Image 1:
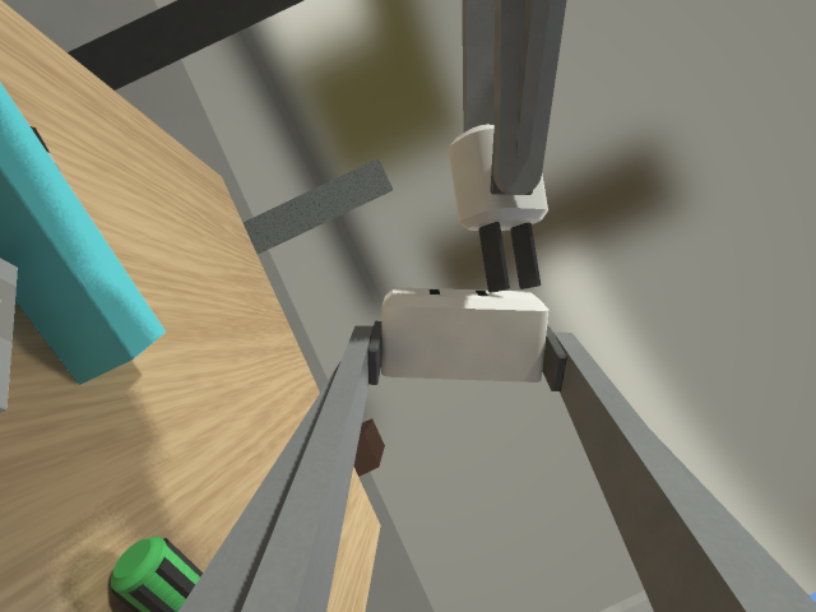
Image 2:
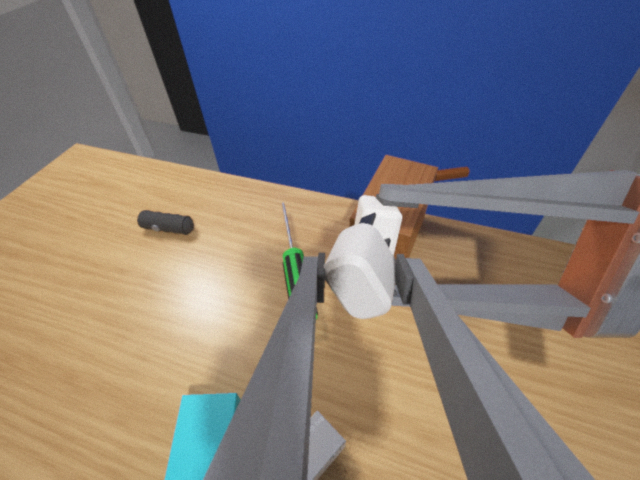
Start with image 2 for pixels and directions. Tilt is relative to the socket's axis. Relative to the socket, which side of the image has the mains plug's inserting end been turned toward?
Right

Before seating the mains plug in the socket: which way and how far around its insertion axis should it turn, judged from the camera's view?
clockwise 39°

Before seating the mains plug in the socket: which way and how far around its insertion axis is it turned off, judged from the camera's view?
counterclockwise 39°

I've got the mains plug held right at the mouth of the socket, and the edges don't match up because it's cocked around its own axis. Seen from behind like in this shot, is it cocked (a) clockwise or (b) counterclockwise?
b

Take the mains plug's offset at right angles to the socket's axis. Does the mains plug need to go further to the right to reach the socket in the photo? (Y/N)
N

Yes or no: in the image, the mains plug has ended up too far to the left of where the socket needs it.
No

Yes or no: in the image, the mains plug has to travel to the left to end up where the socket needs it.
Yes

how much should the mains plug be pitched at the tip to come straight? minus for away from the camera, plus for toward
-3°

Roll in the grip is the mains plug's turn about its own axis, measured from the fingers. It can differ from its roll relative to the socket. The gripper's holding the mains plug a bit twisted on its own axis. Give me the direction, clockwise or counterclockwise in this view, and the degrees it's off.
Counterclockwise, 33°

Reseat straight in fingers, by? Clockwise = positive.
+33°

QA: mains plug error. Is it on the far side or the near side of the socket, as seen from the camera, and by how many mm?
Near side, 14.5 mm

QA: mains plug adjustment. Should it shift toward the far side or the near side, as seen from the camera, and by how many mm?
Far side, 14.5 mm

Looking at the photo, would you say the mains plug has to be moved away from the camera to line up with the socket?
Yes
